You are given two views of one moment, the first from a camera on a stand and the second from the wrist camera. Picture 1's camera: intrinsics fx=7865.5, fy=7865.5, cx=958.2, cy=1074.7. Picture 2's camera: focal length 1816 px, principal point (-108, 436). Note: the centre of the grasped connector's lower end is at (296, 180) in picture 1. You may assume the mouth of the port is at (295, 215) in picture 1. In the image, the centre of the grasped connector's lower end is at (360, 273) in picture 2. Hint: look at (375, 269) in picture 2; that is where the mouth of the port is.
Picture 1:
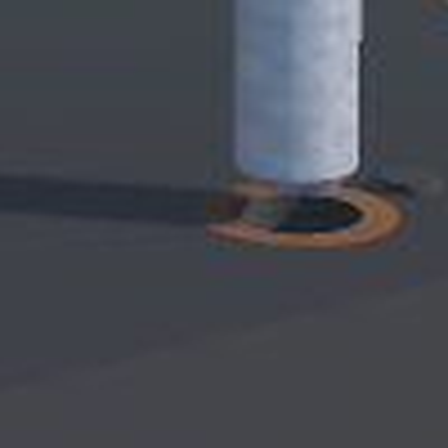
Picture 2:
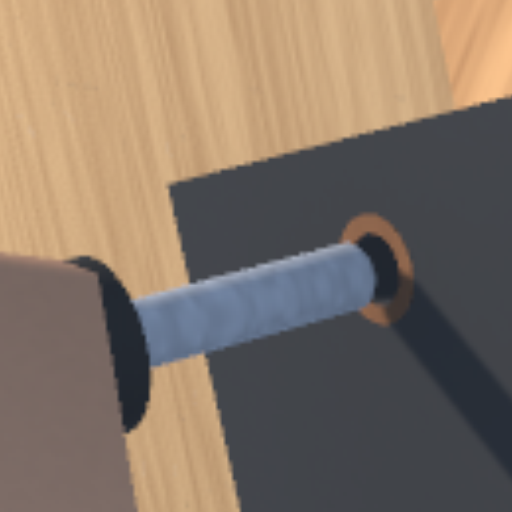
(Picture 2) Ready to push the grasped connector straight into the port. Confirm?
Yes. It's lined up and straight, so push it straight in.
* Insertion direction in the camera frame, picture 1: [-0.05, 0.91, 0.40]
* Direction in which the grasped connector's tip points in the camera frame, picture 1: [-0.04, 0.91, 0.40]
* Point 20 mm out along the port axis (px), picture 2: (86, 347)
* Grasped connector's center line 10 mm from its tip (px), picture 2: (219, 312)
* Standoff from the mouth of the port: 1 mm
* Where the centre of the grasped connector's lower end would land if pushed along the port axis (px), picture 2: (375, 269)
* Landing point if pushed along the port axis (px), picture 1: (295, 215)
